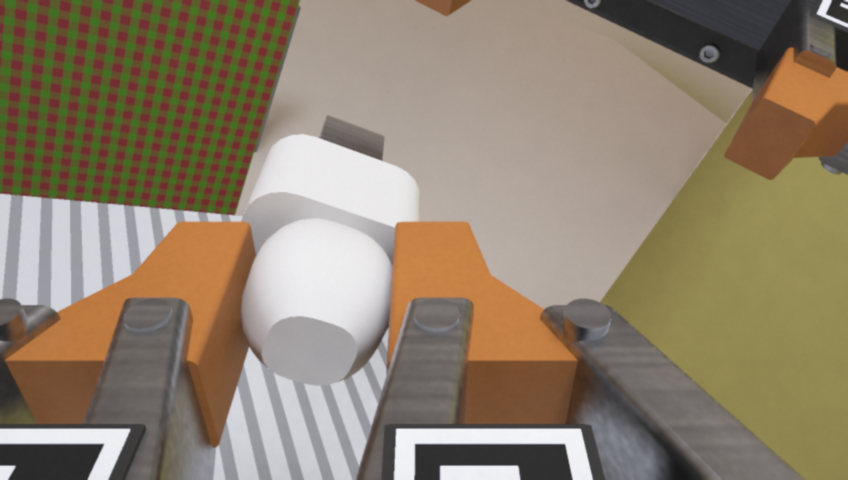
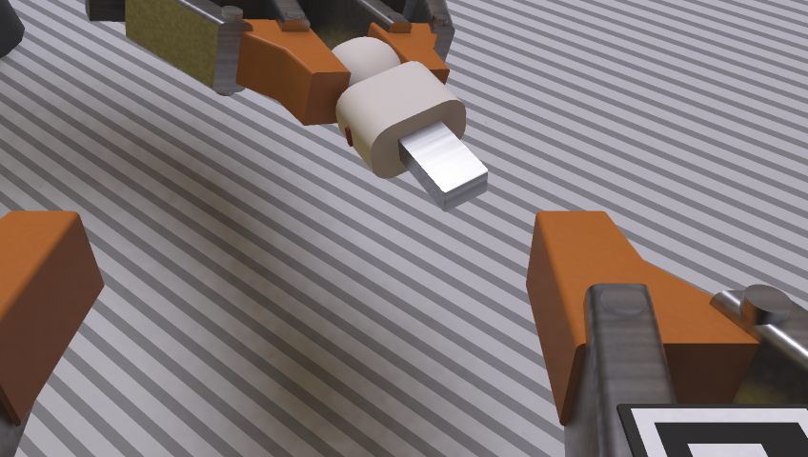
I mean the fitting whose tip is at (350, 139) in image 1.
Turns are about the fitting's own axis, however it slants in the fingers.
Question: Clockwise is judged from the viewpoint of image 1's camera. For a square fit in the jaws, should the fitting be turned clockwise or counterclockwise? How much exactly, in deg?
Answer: 23 deg counterclockwise
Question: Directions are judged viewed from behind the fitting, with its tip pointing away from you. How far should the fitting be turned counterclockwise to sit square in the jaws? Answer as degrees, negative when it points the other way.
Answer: 23
